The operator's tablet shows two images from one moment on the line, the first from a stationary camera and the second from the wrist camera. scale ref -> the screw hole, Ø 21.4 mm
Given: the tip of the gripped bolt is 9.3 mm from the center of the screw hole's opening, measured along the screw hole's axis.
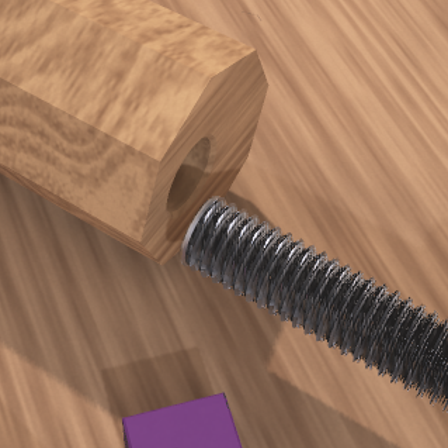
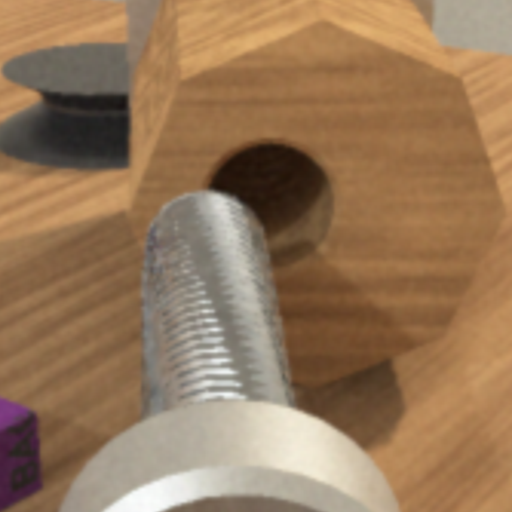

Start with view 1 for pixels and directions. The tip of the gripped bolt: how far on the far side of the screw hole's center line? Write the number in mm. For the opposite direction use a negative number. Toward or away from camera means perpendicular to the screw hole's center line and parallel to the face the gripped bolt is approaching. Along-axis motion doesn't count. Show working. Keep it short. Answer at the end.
View 1: tip at (199, 229), screw hole at (192, 176)
View 2: tip at (205, 248), screw hole at (270, 210)
Let g be the gap along the axis, d the offset away from view 1's camera, and s the offset downward in view 1
s ≈ 10.9 mm
In view 1 it looks 7.6 mm out along the axis: 0.95 g + 0.33 d - 0.01 s = 7.6
In view 2 it looks 3.8 mm out along the axis: 0.33 g + 0.88 d + 0.34 s = 3.8
Solving: g = 9.3 mm, d = -3.4 mm
Final answer: -3.4
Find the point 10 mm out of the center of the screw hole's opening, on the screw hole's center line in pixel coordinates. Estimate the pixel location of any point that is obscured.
(225, 194)
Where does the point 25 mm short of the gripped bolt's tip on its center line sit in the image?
(286, 276)
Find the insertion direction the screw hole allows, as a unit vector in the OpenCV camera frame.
[-0.83, -0.40, 0.38]
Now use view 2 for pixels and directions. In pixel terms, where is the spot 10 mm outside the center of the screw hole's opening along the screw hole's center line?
(273, 230)
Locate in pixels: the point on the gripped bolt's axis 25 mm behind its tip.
(209, 307)
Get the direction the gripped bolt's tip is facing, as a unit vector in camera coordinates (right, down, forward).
[-0.04, -0.51, 0.86]
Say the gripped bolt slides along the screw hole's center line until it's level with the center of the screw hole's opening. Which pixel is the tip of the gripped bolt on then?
(203, 228)
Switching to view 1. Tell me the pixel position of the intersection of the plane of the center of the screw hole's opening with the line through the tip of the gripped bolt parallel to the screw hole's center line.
(168, 212)
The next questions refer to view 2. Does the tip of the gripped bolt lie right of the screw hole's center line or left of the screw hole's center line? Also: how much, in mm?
11.2 mm left
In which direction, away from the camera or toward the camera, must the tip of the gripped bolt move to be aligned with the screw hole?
toward
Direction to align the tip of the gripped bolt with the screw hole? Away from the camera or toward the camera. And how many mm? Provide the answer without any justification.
1.6 mm toward
